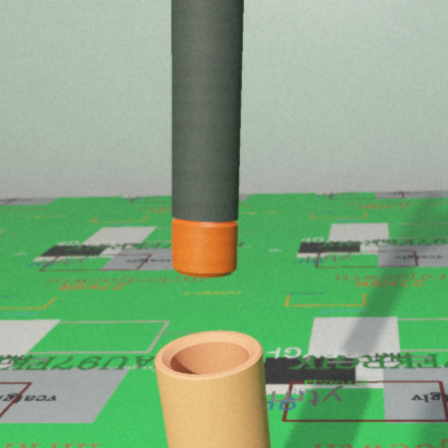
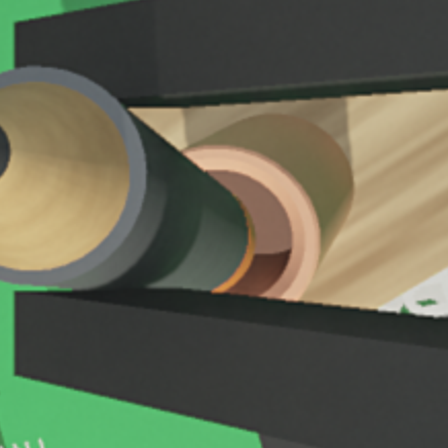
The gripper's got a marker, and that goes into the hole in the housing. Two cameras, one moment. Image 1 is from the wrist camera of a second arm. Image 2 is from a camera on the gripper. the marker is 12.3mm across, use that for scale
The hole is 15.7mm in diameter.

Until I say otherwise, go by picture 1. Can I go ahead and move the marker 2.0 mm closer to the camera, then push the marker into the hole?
No. Swing the marker's tail end 7° left and 7° closer to the camera, pivoting on its leading end. Then make that move, and slide it straight in.
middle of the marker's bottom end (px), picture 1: (204, 272)
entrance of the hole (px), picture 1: (209, 352)
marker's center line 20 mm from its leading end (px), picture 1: (206, 165)
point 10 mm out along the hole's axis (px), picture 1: (203, 306)
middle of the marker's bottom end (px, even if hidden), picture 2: (192, 239)
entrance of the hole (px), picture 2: (215, 239)
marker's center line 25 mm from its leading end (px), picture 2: (163, 227)
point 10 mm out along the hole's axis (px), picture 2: (202, 252)
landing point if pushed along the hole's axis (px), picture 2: (214, 220)
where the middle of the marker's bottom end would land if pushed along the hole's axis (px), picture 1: (213, 347)
